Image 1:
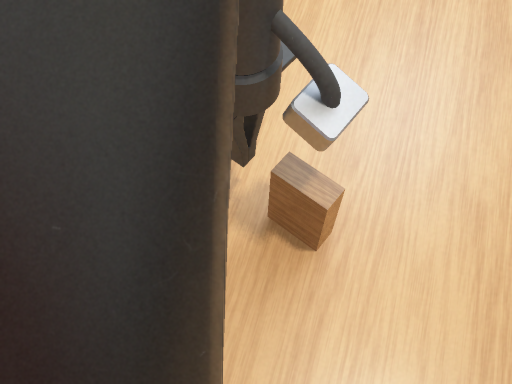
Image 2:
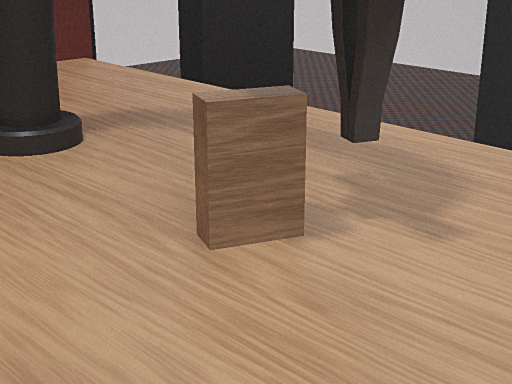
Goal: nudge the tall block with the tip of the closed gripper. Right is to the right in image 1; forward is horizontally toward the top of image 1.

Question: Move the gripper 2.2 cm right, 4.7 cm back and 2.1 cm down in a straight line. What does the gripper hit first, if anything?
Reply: The tall block
